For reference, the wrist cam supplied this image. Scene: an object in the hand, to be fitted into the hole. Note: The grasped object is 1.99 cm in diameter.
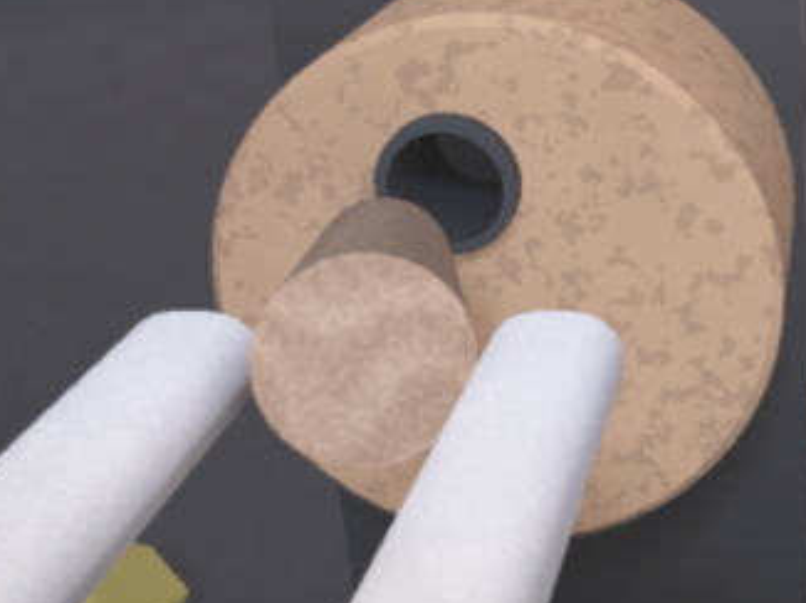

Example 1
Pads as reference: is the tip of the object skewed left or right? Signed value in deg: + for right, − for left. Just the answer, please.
-15
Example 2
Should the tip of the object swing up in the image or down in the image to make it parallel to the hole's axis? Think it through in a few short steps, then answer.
Tip at (384, 262)
50 mm back along its center line: (377, 298)
If it were straight, that would be at (272, 408)
The difference has a component of 98.7 px up in the image
At about 7.5 px/mm, that's 98.7 / 7.5 = 13.2 mm
Its back end leans asin(13.2 / 50) = 15° that way, so its tip points down in the image
Answer: Up
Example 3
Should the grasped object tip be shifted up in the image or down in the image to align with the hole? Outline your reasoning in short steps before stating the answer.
Tip at (384, 262), hole at (445, 188)
Gap along the axis ≈ 38.9 mm
Pushed straight in, it lands at (445, 182)
Its miss has a component of 5.7 px up in the image
Scale that way ≈ 5.46 px/mm
Offset = 5.7 / 5.46 = 1.0 mm
Answer: Down
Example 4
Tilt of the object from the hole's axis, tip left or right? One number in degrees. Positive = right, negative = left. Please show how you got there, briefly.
Tip at (384, 262)
50 mm back along its center line: (377, 298)
If it were straight, that would be at (272, 408)
The difference has a component of 108.3 px right
At about 8.15 px/mm, that's 108.3 / 8.15 = 13.3 mm
Its back end leans asin(13.3 / 50) = 15° that way, so its tip points left
Answer: -15
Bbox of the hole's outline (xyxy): [386, 132, 503, 242]
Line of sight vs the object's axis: 5 degrees
